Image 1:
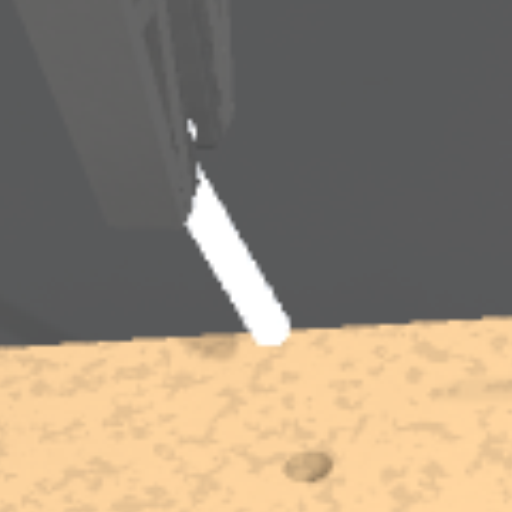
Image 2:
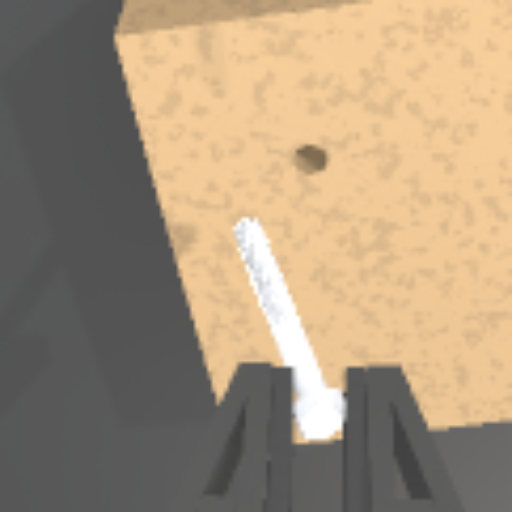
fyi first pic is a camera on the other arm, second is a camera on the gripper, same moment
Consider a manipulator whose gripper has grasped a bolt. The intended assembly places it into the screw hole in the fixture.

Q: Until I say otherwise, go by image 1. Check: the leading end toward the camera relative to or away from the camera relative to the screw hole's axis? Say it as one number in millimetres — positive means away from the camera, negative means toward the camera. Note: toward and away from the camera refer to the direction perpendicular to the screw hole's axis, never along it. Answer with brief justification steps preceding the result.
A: Image 1: leading end at [272, 331], screw hole at [308, 466]
Image 2: leading end at [247, 228], screw hole at [310, 159]
Let g be the gap along the axis, d the offset away from image 1's camera, and s the offset to the right in image 1
s ≈ -1.0 mm
In image 1 it looks 10.9 mm out along the axis: 0.77 g + 0.63 d = 10.9
In image 2 it looks -6.5 mm across the axis (right is positive): -0.94 d - 0.33 s = -6.5
Solving: g = 8.2 mm, d = 7.3 mm
=> +7.3

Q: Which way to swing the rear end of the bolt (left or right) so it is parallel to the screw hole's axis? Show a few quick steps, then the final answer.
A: Leading end at [272, 331]
10 mm back along its center line: [228, 256]
If it were straight, that would be at [254, 225]
The difference has a component of 30.4 px left
At about 13.51 px/mm, that's 30.4 / 13.51 = 2.3 mm
Its rear end leans asin(2.3 / 10) = 13° that way, so its leading end points right
=> right

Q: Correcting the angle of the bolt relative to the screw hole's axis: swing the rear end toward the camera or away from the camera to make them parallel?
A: away
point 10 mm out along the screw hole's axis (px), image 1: [291, 365]
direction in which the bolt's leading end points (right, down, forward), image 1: [0.18, 0.50, 0.85]
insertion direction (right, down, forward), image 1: [0.02, 0.75, 0.66]
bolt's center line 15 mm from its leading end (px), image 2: [288, 333]
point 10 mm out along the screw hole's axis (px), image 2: [308, 215]
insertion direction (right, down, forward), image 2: [0.03, -0.47, 0.88]
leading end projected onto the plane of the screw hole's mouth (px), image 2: [251, 183]
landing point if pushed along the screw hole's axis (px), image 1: [286, 412]
